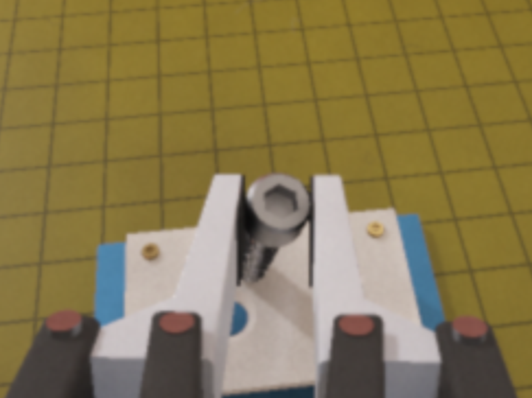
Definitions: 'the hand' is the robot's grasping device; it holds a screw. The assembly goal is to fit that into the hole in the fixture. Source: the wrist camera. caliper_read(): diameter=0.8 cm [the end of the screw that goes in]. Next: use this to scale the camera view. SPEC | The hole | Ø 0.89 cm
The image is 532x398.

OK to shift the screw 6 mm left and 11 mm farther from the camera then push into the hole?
No. That move goes the wrong way. Tilt the screw's upper end 10 degrees left and 11 degrees farther from the camera, pivoting on its tip. Move the screw 6 mm left and 11 mm closer to the camera. Then guide it straight in.
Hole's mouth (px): [227, 315]
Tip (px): [250, 266]
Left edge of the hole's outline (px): [206, 317]
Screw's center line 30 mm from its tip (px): [275, 213]
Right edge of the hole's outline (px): [248, 312]
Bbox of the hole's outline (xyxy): [206, 296, 248, 334]
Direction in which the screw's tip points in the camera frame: [-0.21, 0.50, 0.84]
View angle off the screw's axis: 21 degrees
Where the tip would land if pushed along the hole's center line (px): [250, 268]
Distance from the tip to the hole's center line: 12 mm
